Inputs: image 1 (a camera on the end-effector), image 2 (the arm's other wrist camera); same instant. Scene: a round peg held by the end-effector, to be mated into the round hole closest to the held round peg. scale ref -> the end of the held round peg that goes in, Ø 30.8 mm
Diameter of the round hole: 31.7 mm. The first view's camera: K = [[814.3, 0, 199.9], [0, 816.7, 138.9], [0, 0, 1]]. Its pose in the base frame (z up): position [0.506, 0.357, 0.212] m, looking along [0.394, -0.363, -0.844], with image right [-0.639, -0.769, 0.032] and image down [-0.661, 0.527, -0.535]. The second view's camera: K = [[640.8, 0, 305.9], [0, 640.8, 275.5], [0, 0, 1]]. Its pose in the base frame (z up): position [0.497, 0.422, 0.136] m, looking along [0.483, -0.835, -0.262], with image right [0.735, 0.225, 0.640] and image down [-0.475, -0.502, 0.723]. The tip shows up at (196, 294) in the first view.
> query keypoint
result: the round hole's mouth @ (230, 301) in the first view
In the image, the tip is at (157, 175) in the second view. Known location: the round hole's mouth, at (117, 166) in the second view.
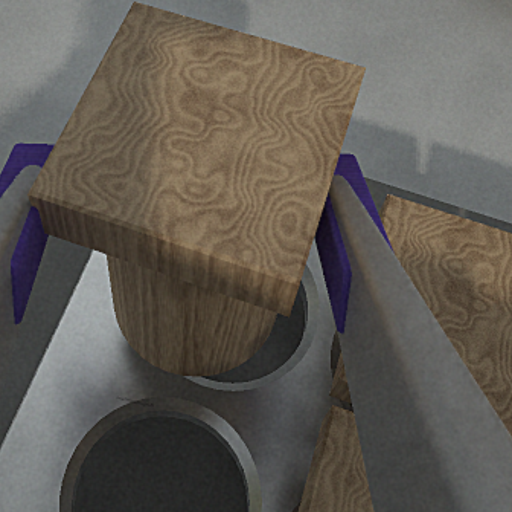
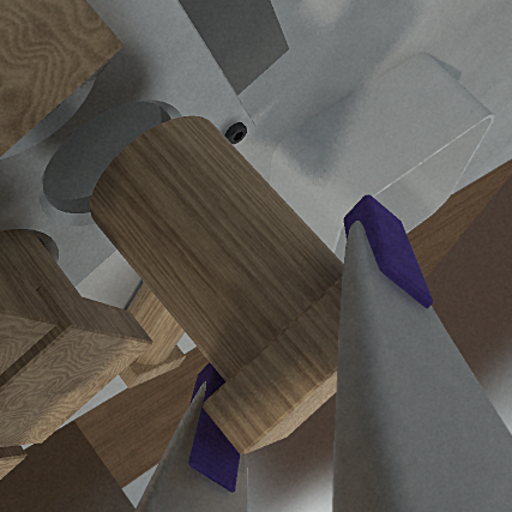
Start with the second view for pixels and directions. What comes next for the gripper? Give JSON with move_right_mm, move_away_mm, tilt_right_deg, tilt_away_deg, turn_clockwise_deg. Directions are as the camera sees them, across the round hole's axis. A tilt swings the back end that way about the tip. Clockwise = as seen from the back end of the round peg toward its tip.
{"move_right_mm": -5.2, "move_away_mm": 6.2, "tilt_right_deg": -1, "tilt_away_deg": -2, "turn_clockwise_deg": 0}
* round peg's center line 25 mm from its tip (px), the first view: (200, 231)
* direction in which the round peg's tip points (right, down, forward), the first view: [-0.03, 0.56, 0.83]
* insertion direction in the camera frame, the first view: [-0.03, 0.53, 0.84]
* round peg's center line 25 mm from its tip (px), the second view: (235, 264)
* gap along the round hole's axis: 11 mm
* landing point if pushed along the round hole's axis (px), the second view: (125, 138)
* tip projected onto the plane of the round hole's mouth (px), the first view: (194, 316)

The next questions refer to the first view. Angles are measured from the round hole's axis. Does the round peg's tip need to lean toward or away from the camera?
It needs to lean away from the camera.

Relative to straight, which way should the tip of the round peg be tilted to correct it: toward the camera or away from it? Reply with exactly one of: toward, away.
away
